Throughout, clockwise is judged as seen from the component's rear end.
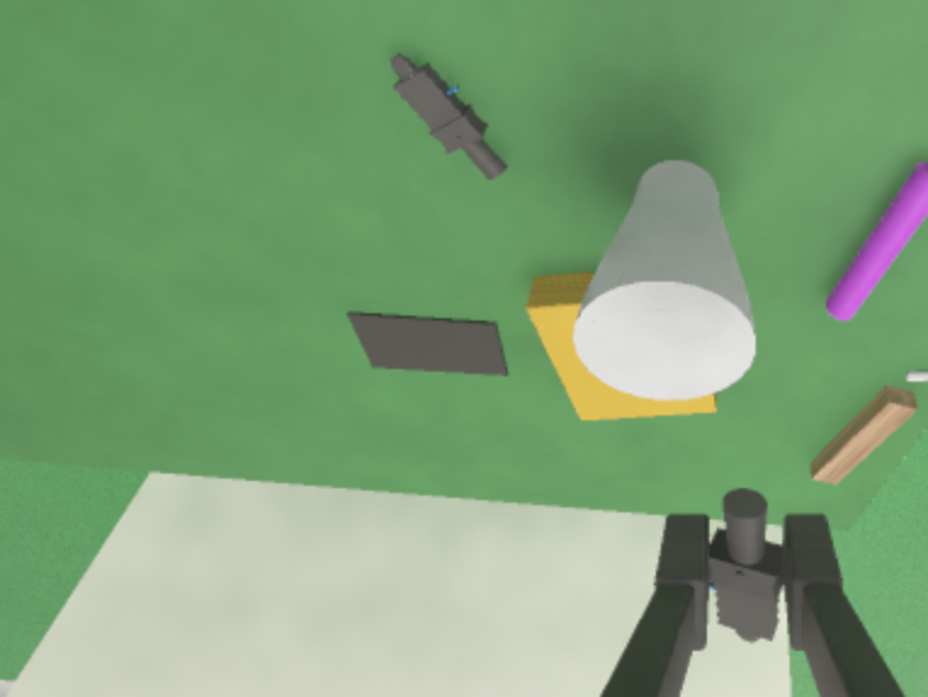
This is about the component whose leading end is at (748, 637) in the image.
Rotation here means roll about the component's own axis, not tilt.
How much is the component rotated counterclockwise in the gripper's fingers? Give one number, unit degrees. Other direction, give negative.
-20
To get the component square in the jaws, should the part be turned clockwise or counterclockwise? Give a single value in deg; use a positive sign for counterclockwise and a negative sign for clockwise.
20
